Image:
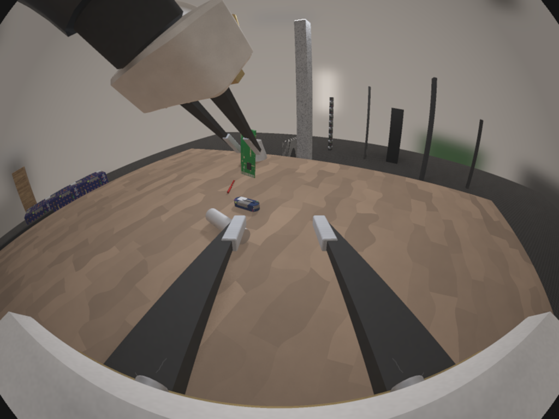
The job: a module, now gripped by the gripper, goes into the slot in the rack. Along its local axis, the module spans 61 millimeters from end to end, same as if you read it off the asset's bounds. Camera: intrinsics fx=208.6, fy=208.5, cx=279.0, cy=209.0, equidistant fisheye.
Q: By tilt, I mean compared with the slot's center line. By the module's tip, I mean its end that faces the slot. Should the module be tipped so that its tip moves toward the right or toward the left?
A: Its tip should move toward the right.
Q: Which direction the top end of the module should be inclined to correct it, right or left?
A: It should be inclined to the left.
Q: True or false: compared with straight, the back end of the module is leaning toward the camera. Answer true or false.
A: true
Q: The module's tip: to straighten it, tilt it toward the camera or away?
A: Toward, by 8.5°.
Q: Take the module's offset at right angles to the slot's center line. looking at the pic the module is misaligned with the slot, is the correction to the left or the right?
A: to the left
